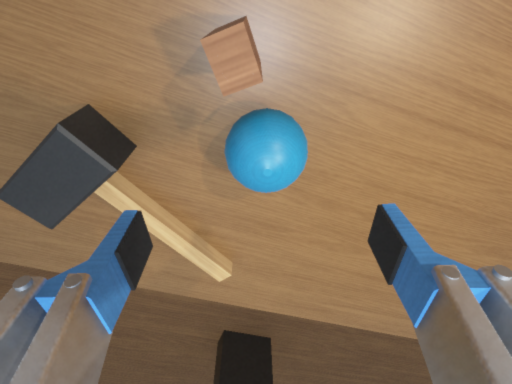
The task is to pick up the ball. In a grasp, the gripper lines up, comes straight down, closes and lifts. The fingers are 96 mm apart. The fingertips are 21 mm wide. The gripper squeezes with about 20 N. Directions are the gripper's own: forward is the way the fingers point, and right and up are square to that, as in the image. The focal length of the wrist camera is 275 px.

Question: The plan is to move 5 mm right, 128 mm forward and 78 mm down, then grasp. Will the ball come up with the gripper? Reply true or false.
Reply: false

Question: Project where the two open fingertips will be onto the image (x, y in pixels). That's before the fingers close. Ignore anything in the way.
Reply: (214, 198) and (313, 196)

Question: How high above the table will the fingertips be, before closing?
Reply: 45 mm
